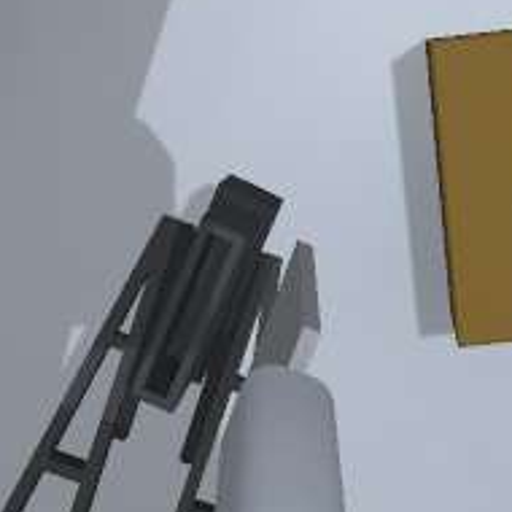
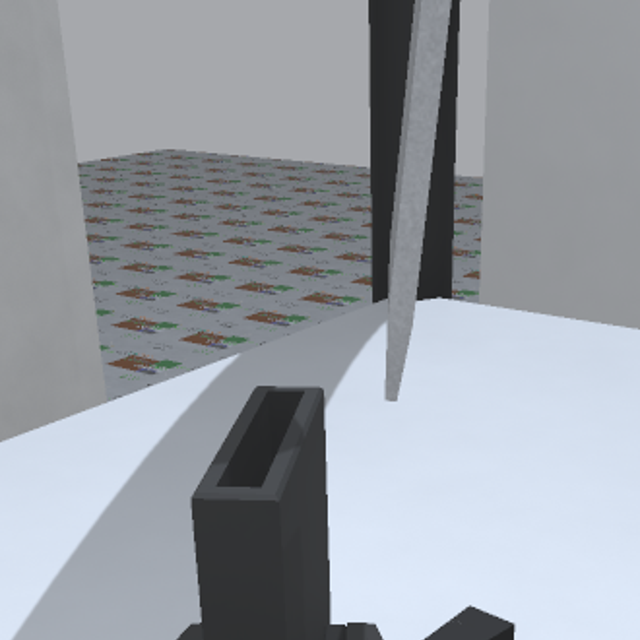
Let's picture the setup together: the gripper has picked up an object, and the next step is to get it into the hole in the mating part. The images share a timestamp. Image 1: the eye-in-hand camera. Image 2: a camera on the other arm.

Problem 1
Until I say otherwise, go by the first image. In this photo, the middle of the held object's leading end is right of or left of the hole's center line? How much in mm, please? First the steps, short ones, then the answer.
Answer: Leading end at [275, 307], hole at [187, 317]
Gap along the axis ≈ 5.3 mm
Pushed straight in, it lands at [278, 302]
Its miss has a component of 91.6 px right
Scale that way ≈ 6.58 px/mm
Offset = 91.6 / 6.58 = 13.9 mm
Final answer: 13.9 mm right
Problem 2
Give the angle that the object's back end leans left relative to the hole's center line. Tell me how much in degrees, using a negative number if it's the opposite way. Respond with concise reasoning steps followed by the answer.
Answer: Leading end at [275, 307]
50 mm back along its center line: [276, 425]
If it were straight, that would be at [248, 375]
The difference has a component of 27.1 px right
At about 8.4 px/mm, that's 27.1 / 8.4 = 3.2 mm
Its back end leans asin(3.2 / 50) = 4° that way, so its leading end points left
Final answer: -4
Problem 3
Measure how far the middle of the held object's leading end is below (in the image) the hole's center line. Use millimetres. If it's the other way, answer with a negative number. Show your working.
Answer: Leading end at [275, 307], hole at [187, 317]
Gap along the axis ≈ 5.3 mm
Pushed straight in, it lands at [278, 302]
Its miss has a component of 14.9 px up in the image
Scale that way ≈ 6.63 px/mm
Offset = 14.9 / 6.63 = 2.2 mm
Final answer: -2.2
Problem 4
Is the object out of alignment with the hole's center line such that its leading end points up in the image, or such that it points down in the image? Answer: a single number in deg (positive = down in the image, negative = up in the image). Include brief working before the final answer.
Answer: Leading end at [275, 307]
50 mm back along its center line: [276, 425]
If it were straight, that would be at [248, 375]
The difference has a component of 51.2 px down in the image
At about 8.28 px/mm, that's 51.2 / 8.28 = 6.2 mm
Its back end leans asin(6.2 / 50) = 7° that way, so its leading end points up in the image
Final answer: -7
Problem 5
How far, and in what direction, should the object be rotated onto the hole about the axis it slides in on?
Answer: 4 degrees clockwise
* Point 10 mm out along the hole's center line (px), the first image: [178, 328]
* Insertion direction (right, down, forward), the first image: [0.00, -0.35, 0.94]
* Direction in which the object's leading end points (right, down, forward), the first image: [-0.06, -0.46, 0.89]
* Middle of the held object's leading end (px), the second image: [391, 357]
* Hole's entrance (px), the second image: [265, 433]
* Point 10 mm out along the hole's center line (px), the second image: [259, 330]
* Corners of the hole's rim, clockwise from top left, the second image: [268, 390], [304, 391], [261, 487], [215, 486]
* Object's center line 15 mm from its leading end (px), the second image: [408, 204]
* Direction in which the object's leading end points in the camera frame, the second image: [-0.09, 0.84, 0.53]
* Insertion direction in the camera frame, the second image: [0.01, 0.89, 0.45]
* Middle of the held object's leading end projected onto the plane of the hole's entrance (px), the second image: [391, 408]
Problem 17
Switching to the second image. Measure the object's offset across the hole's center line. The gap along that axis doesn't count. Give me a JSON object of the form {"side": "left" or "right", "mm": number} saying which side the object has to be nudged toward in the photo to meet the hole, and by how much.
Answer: {"side": "left", "mm": 12.5}
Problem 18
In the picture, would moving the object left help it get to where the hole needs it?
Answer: Yes
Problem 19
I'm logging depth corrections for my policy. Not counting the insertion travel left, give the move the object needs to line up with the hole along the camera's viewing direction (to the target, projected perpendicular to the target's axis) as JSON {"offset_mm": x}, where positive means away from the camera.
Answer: {"offset_mm": -6.4}
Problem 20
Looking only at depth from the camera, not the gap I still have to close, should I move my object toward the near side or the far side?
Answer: Toward the near side.
